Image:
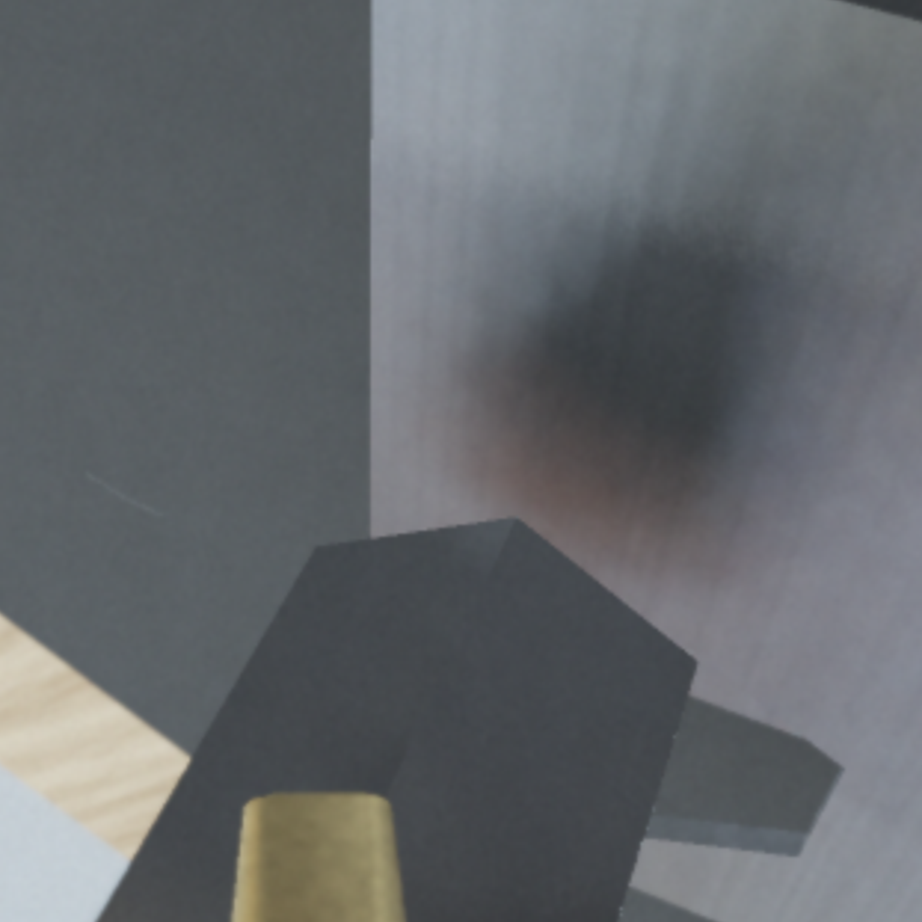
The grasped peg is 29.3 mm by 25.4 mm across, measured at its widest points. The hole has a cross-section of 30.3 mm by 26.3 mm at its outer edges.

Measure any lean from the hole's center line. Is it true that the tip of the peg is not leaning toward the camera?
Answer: Yes
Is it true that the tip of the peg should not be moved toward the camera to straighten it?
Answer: No
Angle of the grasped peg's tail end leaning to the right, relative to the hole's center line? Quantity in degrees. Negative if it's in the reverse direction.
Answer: 2.8
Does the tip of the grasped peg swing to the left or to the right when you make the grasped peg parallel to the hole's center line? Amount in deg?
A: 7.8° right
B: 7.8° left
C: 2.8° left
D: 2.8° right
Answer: D
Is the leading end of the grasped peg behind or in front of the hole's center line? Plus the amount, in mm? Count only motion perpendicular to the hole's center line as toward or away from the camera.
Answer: 19.5 mm in front
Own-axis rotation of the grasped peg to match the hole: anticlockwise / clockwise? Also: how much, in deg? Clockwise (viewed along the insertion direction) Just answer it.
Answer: 1.0° clockwise
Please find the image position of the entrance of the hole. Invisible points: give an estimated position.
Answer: (658, 752)
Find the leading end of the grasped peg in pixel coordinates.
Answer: (488, 680)
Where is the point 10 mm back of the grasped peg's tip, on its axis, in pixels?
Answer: (440, 789)
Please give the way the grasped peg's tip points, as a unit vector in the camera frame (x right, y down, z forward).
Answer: [0.36, -0.66, 0.66]
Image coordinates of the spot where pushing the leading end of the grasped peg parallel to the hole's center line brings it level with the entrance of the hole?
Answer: (552, 550)
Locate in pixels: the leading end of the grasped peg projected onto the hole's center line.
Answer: (607, 875)
